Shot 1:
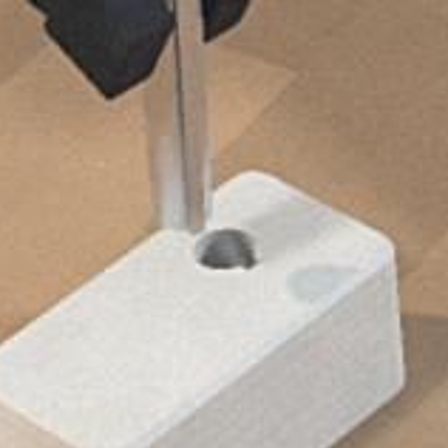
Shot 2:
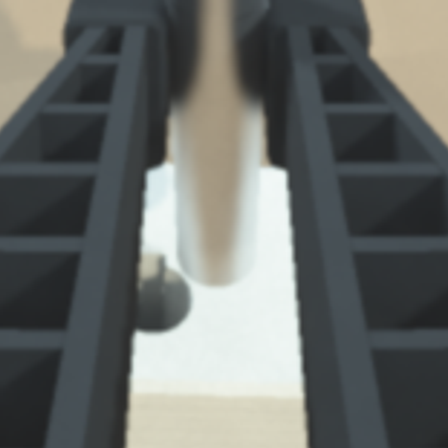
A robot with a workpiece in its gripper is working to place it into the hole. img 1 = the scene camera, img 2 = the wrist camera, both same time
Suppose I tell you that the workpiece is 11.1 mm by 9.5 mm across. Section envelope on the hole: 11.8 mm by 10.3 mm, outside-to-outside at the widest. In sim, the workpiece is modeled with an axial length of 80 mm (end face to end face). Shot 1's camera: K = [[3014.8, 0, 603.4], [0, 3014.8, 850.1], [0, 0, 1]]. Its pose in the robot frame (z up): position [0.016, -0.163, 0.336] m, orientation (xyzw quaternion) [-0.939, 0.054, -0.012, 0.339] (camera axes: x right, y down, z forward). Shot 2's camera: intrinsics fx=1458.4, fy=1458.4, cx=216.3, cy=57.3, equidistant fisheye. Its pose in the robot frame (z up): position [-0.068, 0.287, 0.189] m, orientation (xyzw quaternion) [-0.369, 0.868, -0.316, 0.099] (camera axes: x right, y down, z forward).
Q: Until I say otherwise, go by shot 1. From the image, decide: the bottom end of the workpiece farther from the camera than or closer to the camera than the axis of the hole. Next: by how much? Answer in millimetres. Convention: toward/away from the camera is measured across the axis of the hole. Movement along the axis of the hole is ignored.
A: 4.6 mm closer
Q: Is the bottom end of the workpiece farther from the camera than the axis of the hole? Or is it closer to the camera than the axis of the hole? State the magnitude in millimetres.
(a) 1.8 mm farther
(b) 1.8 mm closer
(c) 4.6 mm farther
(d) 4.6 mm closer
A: d
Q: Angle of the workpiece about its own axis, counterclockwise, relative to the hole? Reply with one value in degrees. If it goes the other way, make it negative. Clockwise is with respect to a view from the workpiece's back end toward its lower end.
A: -22
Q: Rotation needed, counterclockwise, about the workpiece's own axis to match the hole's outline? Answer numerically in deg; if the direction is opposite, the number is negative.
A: +22
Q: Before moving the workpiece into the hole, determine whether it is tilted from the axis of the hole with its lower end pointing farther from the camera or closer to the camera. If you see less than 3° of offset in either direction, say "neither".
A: neither
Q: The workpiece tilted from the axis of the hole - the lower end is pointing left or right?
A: left
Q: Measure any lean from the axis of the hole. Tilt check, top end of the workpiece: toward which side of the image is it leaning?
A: Right
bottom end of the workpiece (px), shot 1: (182, 213)
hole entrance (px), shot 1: (224, 249)
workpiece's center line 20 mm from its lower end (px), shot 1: (174, 105)
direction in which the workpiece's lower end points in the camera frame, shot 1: [-0.05, 0.66, 0.75]
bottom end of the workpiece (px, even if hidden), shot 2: (216, 256)
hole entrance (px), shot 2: (152, 298)
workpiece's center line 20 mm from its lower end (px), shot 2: (216, 156)
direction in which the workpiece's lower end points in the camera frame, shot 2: [0.00, 0.65, 0.76]
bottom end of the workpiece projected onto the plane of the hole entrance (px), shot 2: (211, 302)
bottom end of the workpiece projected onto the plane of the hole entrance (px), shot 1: (190, 272)
